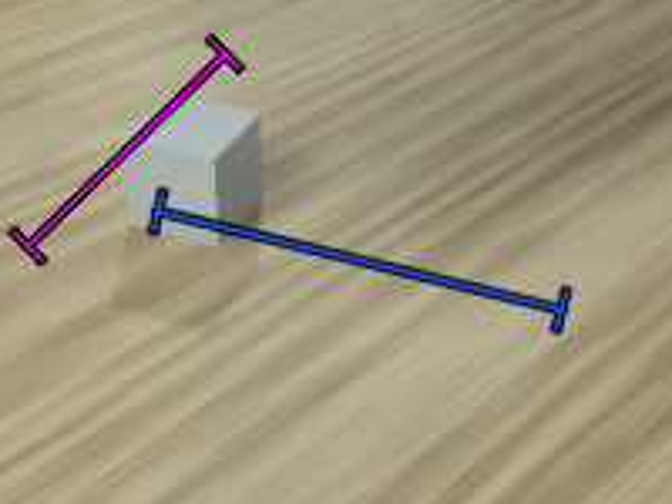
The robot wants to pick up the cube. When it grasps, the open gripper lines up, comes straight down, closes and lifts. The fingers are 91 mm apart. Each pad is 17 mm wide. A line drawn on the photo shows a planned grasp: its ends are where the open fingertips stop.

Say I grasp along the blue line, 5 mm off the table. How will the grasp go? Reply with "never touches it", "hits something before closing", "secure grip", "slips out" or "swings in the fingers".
hits something before closing
